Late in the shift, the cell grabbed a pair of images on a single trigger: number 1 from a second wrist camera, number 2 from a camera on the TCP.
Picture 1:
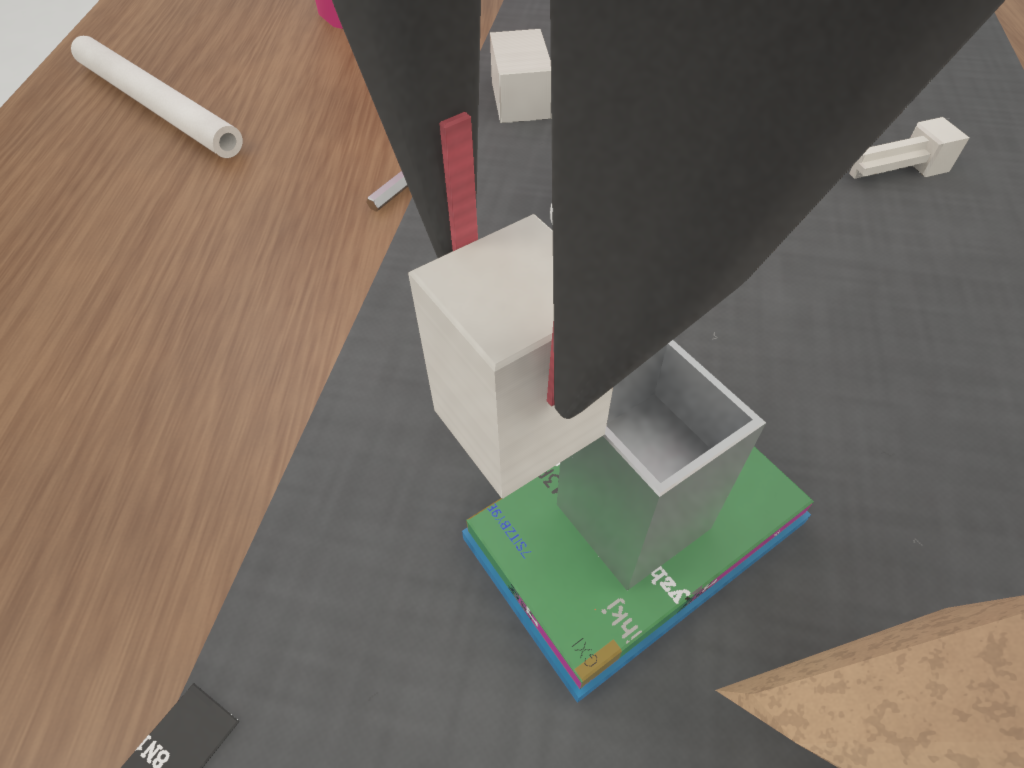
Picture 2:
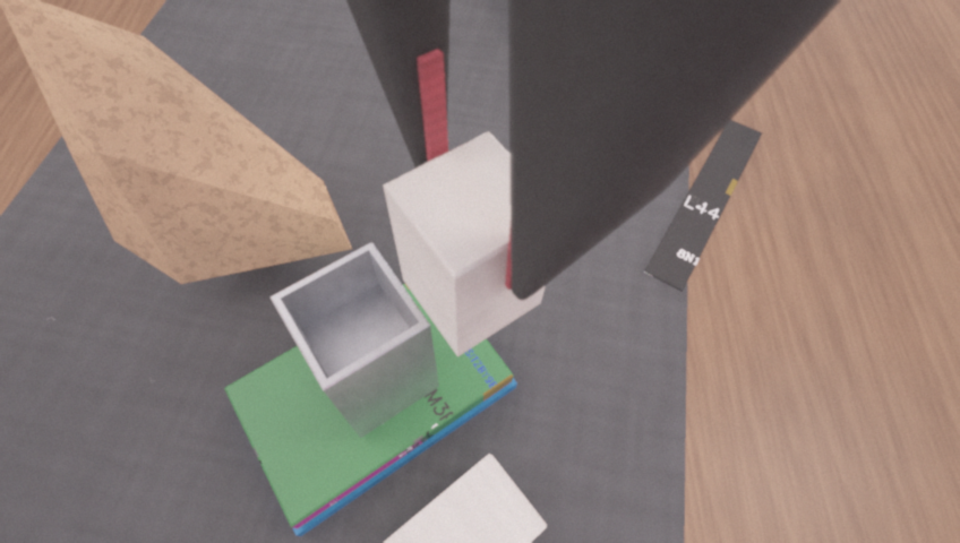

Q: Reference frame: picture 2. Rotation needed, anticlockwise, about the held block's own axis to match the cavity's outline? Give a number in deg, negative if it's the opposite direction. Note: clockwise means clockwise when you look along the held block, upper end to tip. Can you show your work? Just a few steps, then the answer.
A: Across its tip, its midline runs from [432, 316] to [508, 269]
Matched to the cavity, that would run from [432, 316] to [508, 269]
So it's rolled about 0°
So: 0
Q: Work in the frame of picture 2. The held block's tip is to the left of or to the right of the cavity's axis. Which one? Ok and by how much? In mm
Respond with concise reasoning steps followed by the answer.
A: Tip at [471, 292], cavity at [349, 310]
Gap along the axis ≈ 1.3 mm
Pushed straight in, it lands at [471, 295]
Its miss has a component of 122.8 px to the right
Scale that way ≈ 3.97 px/mm
Offset = 122.8 / 3.97 = 30.9 mm
So: 30.9 mm right
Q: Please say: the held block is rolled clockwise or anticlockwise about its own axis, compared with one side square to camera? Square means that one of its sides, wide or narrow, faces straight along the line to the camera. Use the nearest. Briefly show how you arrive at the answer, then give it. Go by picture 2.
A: Across its tip, its midline runs from [432, 316] to [508, 269]
Square to the camera, that would run from [424, 291] to [517, 293]
So it's rolled about 35° anticlockwise
So: Anticlockwise
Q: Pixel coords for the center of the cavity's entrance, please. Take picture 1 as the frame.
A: [664, 407]
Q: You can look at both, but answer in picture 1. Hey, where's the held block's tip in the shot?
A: [518, 423]
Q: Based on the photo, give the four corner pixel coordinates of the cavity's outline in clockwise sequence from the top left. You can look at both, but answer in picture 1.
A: [578, 396], [667, 343], [753, 419], [660, 483]
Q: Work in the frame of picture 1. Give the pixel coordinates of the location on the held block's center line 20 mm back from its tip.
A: [517, 362]
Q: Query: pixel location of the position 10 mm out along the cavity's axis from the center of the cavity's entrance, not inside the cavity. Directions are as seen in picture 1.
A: [672, 378]
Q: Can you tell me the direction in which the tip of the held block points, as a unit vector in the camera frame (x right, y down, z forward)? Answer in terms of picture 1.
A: [0.02, 0.60, 0.80]
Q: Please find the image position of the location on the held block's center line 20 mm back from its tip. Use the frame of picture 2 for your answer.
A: [472, 252]
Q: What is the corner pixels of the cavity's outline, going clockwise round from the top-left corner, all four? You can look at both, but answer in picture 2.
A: [279, 298], [368, 249], [419, 322], [326, 379]
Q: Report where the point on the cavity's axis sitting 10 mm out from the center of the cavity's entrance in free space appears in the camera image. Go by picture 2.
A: [341, 292]
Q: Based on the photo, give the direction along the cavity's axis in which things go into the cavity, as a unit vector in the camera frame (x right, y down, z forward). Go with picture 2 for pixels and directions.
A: [-0.02, 0.49, 0.87]
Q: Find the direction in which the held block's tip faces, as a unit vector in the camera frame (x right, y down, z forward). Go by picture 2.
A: [-0.02, 0.49, 0.87]
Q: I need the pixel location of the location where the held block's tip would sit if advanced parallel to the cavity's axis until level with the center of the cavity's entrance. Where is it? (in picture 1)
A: [518, 427]
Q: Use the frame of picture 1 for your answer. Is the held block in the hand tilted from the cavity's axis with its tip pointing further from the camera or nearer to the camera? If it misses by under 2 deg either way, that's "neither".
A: neither
